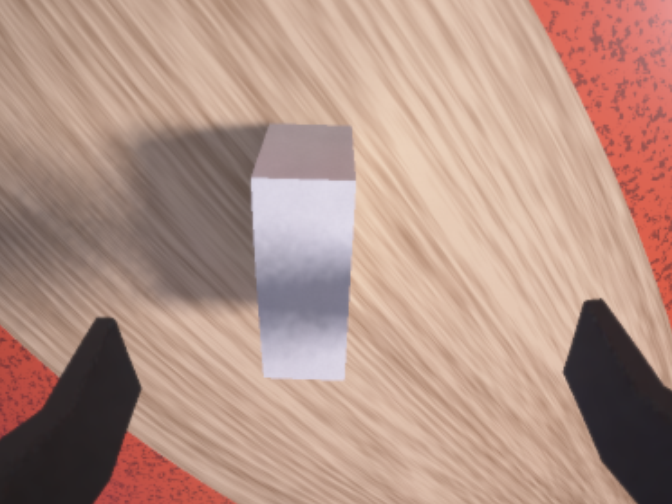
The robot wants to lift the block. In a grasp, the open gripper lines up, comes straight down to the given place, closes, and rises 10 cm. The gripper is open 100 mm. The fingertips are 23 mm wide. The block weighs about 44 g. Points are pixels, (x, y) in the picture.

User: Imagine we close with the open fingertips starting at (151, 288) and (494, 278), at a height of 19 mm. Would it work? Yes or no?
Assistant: Yes
